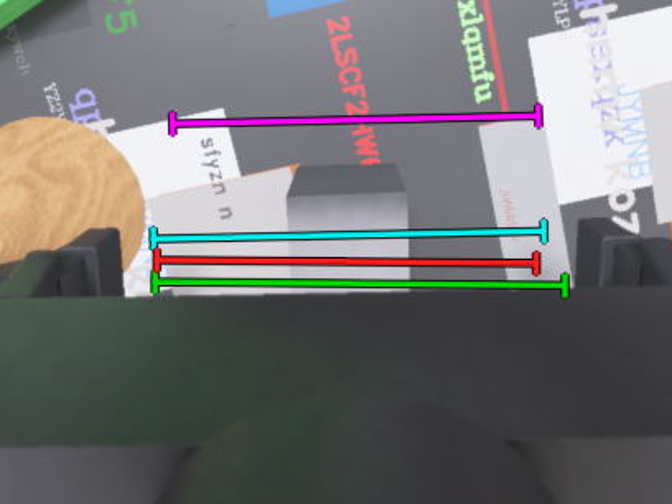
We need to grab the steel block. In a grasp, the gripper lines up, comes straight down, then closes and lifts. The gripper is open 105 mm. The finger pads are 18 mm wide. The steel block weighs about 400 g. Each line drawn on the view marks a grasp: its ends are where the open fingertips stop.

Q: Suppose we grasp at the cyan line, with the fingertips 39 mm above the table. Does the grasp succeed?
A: Yes
